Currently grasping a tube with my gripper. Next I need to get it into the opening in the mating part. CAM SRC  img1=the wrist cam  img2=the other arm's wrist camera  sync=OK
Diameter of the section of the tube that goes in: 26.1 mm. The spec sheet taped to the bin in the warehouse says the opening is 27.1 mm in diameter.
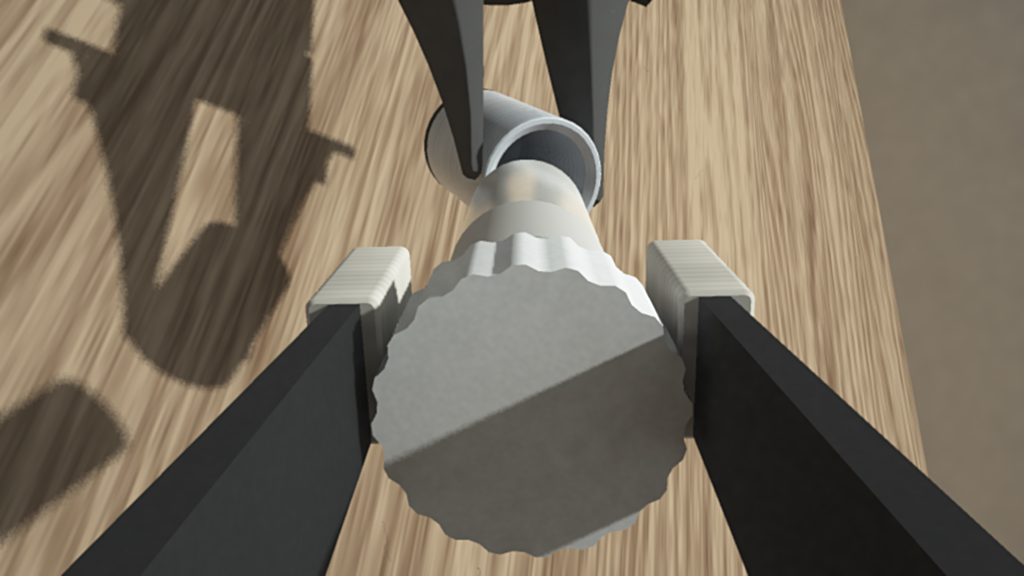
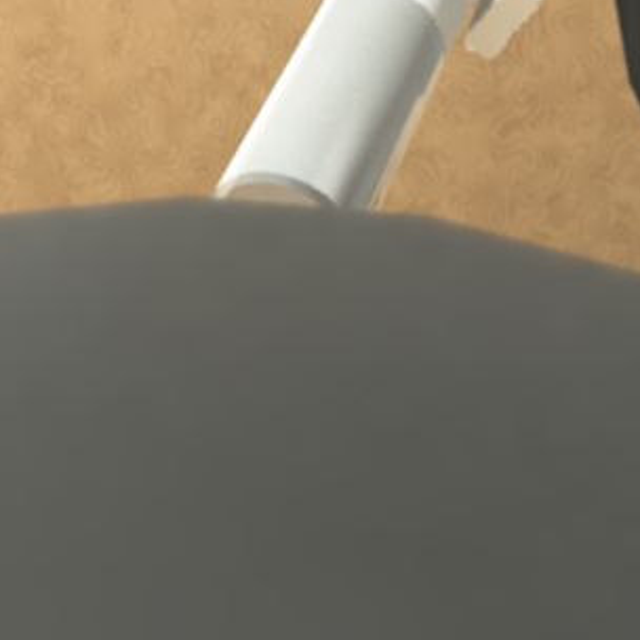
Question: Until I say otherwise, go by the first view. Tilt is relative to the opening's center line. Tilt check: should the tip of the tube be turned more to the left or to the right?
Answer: left
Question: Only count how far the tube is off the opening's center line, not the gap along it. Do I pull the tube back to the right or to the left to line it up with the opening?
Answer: right
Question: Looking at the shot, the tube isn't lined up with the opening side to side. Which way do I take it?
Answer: Right
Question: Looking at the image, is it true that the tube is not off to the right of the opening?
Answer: Yes
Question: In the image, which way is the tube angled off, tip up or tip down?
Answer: Tip down
